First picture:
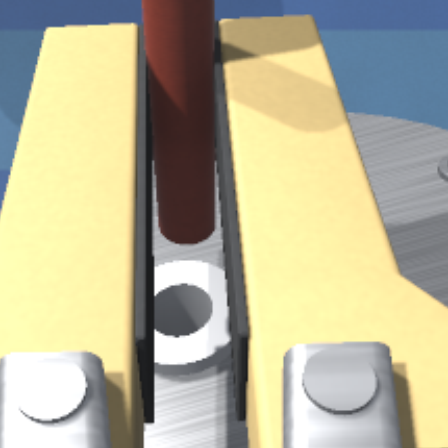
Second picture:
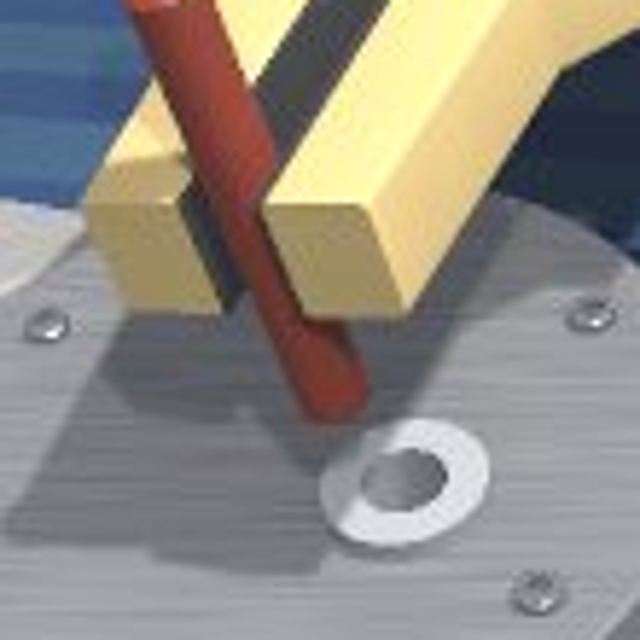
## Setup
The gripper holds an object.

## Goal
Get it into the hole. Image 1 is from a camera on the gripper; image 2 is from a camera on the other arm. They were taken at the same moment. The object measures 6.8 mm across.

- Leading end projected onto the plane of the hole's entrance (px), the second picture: (365, 497)
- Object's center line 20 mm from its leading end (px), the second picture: (263, 226)
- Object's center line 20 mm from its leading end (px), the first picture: (181, 96)
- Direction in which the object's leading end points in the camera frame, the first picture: [0.06, 0.72, 0.69]
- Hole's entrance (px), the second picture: (403, 480)
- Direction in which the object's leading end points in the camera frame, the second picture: [0.24, 0.65, 0.72]
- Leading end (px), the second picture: (338, 404)
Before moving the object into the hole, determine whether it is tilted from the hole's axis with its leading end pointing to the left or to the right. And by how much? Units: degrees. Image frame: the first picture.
7° left
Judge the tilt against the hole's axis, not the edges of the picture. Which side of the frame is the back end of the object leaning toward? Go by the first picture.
Right
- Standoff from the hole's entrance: 11.8 mm
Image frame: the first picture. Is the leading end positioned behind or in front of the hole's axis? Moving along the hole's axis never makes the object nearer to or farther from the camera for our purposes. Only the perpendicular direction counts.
Behind
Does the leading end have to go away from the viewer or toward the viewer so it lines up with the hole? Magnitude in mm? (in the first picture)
2.2 mm toward
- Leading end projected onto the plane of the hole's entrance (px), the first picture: (201, 290)
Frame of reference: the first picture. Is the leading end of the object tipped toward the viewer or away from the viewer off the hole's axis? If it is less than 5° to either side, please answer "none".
none
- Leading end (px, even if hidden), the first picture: (187, 227)
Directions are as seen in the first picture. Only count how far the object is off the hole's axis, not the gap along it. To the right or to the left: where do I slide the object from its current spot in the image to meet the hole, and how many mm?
To the left, 3.2 mm
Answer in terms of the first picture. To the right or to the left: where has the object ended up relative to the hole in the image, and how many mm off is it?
To the right, 3.2 mm
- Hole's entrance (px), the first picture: (179, 309)
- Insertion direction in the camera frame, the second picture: [0.14, 0.62, 0.77]
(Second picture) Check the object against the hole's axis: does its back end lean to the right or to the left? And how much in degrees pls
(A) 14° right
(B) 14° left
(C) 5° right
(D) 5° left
D
